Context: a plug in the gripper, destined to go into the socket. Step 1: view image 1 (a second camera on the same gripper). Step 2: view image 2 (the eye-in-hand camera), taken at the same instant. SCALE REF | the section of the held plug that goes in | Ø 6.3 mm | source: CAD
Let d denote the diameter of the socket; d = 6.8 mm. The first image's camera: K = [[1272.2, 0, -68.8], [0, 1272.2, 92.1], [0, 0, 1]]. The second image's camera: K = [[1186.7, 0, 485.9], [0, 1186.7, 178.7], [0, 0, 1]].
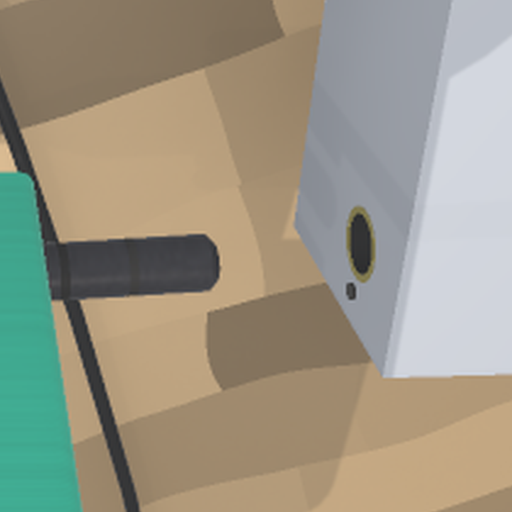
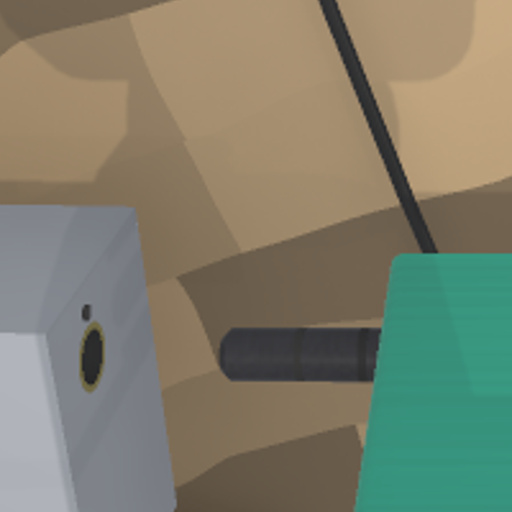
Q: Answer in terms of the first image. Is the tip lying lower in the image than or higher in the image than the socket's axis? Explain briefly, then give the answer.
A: Tip at x=214, y=262, socket at x=360, y=243
Gap along the axis ≈ 16.4 mm
Pushed straight in, it lands at x=361, y=258
Its miss has a component of 14.5 px toward the bottom of the picture
Scale that way ≈ 9.12 px/mm
Offset = 14.5 / 9.12 = 1.6 mm
=> Lower
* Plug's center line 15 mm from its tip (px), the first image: x=79, y=270
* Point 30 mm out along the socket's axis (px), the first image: x=91, y=250
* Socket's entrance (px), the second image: x=92, y=356
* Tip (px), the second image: x=224, y=354
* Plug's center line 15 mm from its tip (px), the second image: x=349, y=355
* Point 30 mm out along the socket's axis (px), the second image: x=339, y=363
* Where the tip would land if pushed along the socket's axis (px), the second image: x=88, y=350

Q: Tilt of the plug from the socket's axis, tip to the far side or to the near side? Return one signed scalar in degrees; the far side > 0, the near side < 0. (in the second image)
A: 2

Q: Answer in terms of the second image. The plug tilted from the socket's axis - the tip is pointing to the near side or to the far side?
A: Far side

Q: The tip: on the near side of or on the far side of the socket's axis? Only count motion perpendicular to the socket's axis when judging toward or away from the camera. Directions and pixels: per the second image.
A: Near side

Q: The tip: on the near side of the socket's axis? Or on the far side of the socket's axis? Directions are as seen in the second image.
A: Near side
